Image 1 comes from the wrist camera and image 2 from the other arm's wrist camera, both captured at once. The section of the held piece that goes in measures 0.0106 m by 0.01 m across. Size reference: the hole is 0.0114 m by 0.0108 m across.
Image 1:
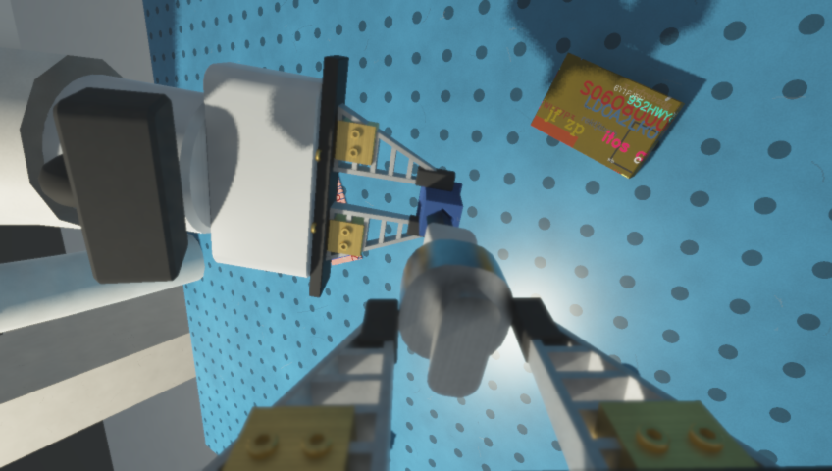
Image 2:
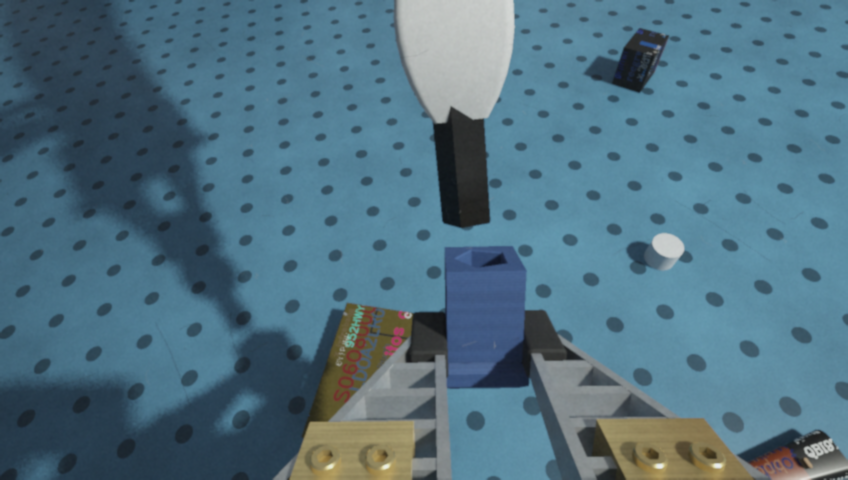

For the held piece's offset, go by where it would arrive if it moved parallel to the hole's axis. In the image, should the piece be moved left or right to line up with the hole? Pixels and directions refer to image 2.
Right
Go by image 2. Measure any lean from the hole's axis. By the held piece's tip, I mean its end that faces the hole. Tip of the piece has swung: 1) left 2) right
2
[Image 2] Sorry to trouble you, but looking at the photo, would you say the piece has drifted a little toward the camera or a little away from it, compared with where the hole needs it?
toward
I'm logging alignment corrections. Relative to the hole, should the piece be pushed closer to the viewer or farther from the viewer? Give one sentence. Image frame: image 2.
It should be pushed farther from the viewer.
